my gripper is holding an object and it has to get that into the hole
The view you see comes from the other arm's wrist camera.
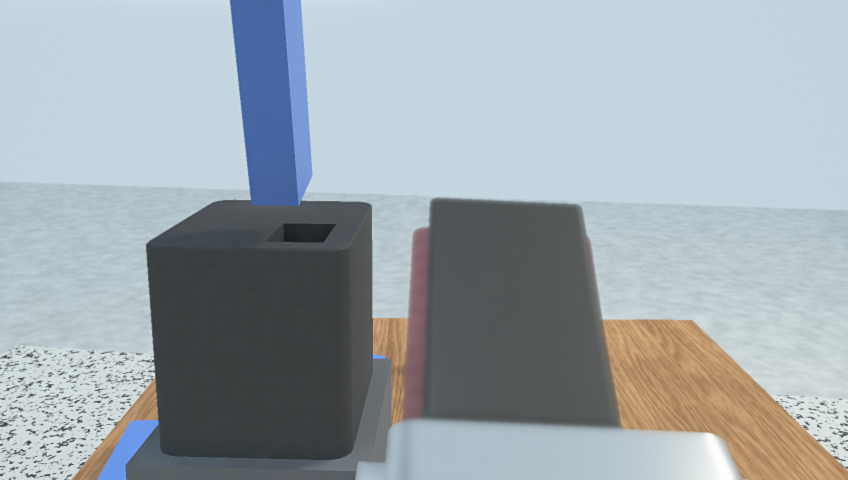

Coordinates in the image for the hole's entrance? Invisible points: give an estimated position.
(302,232)

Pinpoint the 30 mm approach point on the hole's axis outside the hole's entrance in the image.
(299,119)

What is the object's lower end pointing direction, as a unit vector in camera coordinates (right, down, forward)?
[0.00, 0.89, 0.46]

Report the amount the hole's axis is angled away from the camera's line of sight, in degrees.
78°

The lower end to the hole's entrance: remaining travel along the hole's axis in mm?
12 mm

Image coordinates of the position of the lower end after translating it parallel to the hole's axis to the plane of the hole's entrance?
(284,232)

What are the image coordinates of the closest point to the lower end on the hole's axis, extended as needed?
(301,189)

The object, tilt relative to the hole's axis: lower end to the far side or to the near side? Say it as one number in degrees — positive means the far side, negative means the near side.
+14

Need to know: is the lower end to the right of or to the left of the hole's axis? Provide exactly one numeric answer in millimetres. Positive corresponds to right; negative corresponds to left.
-5

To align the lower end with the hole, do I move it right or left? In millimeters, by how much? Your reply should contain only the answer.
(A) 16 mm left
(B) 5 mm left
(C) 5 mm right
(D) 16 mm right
C

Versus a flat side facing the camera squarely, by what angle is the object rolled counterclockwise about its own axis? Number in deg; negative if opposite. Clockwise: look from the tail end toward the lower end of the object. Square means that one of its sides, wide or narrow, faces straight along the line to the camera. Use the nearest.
-14
